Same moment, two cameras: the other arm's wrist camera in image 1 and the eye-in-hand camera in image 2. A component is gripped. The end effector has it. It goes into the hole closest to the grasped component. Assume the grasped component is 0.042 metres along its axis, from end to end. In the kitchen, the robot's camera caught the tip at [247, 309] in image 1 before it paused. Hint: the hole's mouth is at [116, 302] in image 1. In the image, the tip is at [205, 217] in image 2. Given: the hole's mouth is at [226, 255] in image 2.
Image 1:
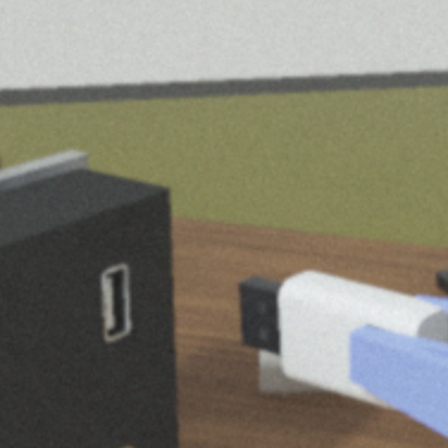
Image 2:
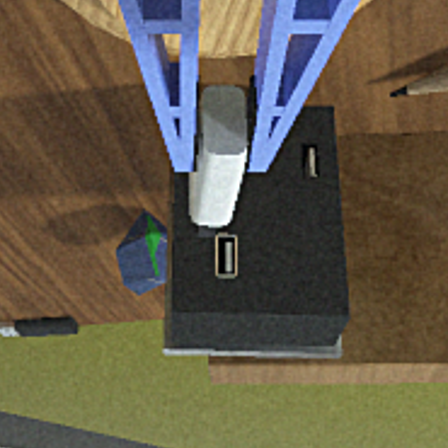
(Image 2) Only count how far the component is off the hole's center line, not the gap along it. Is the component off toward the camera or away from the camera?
toward the camera

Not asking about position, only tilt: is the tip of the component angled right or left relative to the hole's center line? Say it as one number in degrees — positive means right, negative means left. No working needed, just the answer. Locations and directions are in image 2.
-3

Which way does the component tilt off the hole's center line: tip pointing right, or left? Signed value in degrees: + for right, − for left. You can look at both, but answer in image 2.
-3

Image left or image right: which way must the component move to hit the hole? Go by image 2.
Image right

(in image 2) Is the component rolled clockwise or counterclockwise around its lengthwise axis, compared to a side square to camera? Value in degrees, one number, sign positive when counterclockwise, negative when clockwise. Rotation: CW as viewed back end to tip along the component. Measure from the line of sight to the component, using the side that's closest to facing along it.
11
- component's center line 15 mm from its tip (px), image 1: [311, 327]
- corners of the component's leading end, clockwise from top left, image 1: [237, 281], [255, 274], [258, 337], [240, 345]
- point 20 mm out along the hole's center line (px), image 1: [198, 325]
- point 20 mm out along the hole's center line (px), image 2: [230, 221]
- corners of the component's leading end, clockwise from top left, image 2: [196, 196], [213, 196], [214, 238], [197, 237]
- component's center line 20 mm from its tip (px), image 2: [213, 175]
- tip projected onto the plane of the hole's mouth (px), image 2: [202, 261]
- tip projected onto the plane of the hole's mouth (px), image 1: [142, 282]

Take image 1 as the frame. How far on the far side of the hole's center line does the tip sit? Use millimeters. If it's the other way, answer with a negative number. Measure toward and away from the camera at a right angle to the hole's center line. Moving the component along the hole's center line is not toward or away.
5

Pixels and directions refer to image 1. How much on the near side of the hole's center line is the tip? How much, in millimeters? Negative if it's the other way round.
-5
